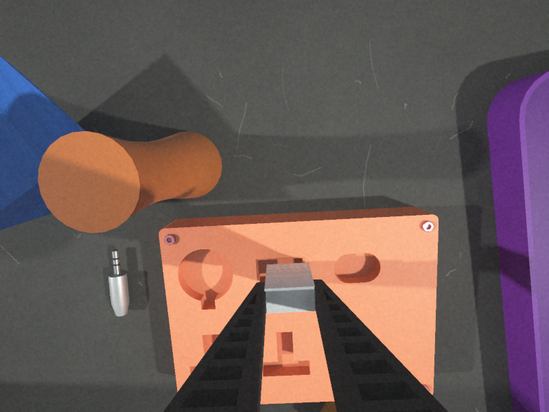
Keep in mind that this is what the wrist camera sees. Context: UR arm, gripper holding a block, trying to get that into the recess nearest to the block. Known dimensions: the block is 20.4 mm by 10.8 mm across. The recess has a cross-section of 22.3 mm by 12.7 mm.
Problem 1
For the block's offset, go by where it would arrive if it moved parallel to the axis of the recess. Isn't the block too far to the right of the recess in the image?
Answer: Yes
